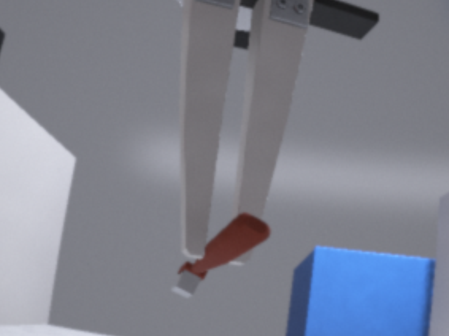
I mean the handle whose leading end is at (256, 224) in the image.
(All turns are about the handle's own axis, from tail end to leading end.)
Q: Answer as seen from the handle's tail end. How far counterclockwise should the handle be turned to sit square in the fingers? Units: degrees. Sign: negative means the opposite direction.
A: -19

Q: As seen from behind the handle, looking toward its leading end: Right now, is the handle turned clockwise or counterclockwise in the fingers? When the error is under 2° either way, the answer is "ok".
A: Counterclockwise
